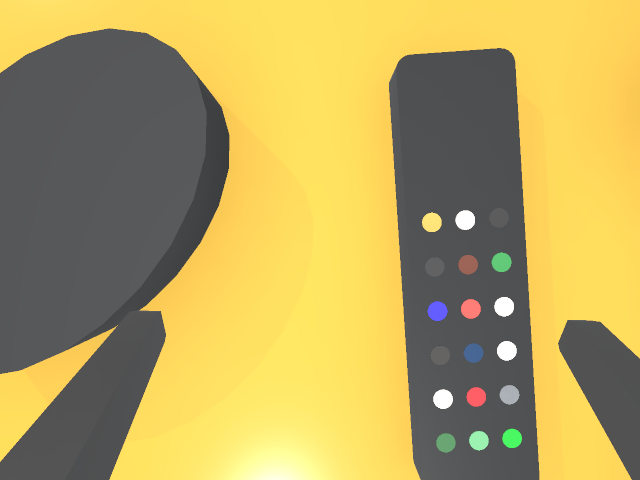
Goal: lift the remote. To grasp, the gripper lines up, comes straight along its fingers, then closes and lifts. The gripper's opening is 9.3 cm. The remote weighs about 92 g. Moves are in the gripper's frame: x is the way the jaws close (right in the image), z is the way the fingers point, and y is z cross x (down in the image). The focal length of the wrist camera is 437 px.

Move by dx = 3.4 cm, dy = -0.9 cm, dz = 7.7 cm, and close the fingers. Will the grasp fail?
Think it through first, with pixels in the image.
Open fingertips: [317, 166] and [567, 171]
Their height above the table: 1.0 cm
Way in: clear.
The fingers overlap it by 1.0 cm from their tips.
Width at the pads: 4.4 cm
Once gripped, the pads press on it about 10° from head-on.
Weight: about 92 g
Center of mass: [461, 273]
The pads can hold that.
Answer: No.
